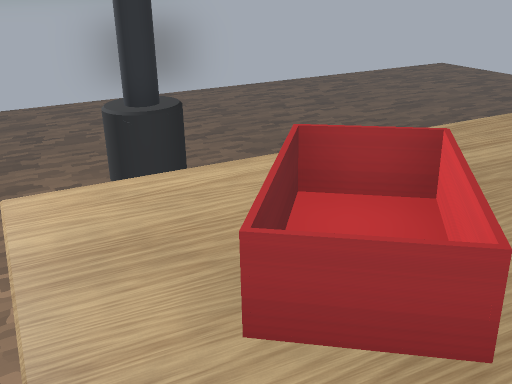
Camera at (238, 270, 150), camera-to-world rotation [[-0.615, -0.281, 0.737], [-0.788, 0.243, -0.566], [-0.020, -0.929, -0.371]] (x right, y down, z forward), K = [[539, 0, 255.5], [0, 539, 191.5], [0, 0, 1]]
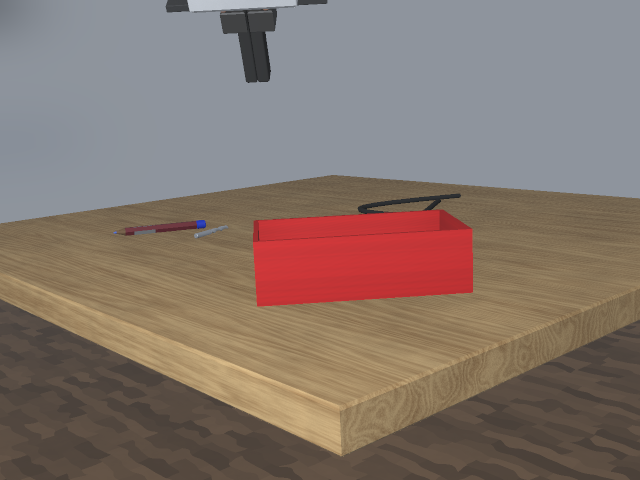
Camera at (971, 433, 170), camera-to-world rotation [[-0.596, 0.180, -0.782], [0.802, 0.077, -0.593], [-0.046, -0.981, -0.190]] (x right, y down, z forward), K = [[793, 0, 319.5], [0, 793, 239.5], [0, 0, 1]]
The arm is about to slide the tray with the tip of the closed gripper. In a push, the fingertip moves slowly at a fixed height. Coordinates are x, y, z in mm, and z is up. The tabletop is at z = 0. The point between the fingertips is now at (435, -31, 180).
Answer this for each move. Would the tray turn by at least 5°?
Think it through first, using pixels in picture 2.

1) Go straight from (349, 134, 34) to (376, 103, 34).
Center of mass: (357, 262)
Path: (477, 238) to (431, 240)
The line of the push goes through the center of mass.
That leaves almost no lever to turn it.
Answer: No
